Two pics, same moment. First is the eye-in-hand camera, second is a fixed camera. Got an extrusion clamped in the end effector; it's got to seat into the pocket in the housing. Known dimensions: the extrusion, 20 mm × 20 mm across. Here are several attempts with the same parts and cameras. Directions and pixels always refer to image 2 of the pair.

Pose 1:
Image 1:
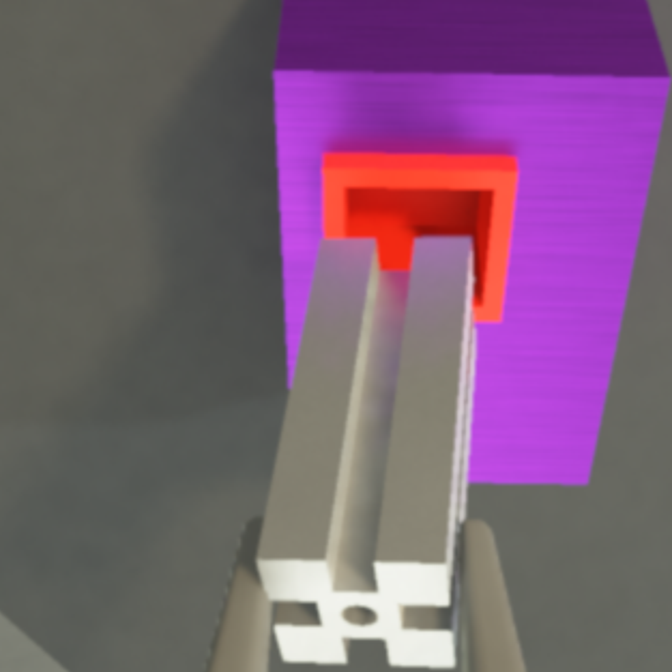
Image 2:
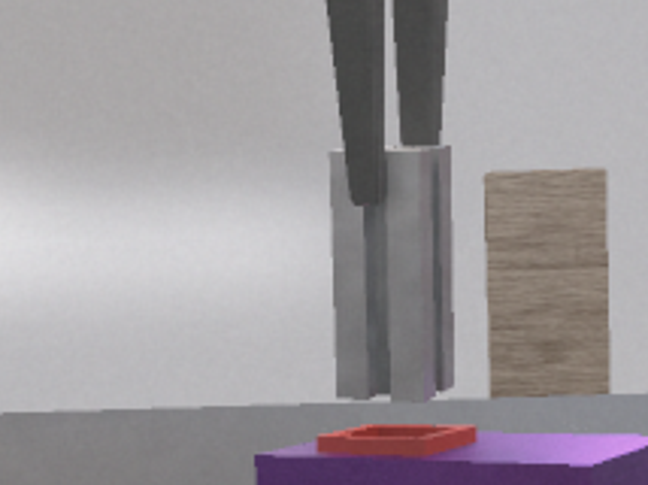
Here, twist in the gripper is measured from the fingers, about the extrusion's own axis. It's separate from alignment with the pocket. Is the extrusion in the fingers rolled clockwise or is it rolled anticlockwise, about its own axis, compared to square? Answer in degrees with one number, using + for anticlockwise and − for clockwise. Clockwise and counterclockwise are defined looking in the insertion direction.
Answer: 6

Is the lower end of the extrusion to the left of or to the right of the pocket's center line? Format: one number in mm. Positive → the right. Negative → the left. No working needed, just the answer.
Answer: 0

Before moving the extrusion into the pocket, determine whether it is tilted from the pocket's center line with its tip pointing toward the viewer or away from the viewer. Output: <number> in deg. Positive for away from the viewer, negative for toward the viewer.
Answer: 6

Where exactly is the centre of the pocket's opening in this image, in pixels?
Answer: [397, 431]

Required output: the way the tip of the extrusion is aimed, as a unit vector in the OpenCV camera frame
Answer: [0.03, 0.98, 0.21]

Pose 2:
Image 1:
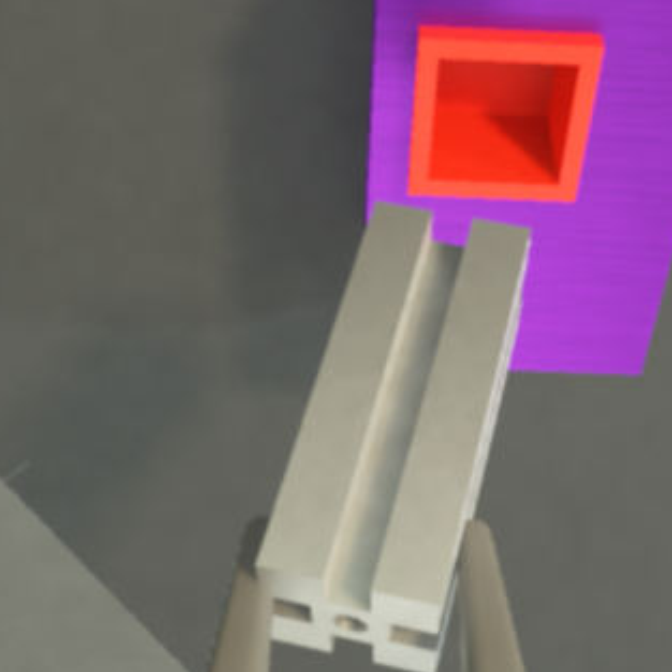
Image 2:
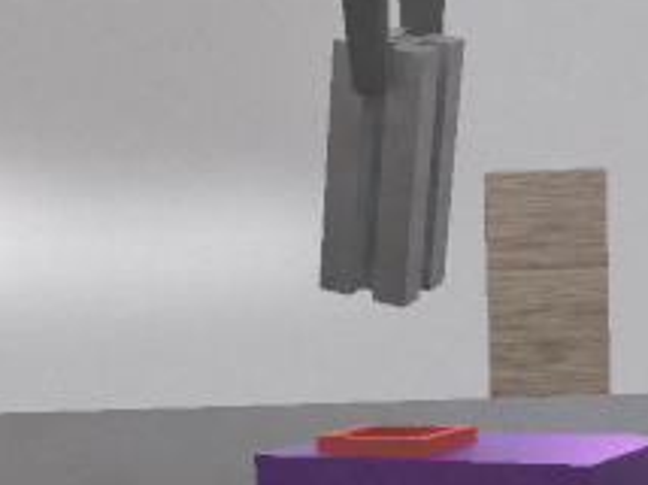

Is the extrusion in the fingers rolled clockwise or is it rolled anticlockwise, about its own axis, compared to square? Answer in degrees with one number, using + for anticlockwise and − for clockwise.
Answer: 2

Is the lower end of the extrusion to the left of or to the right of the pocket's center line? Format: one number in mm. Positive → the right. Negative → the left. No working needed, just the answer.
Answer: -2

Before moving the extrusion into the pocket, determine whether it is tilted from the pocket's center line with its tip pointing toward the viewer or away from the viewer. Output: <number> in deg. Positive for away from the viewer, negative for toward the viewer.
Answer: 18

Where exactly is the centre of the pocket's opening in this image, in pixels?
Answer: [397, 431]

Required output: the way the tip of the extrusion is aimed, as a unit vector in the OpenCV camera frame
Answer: [-0.06, 0.91, 0.40]
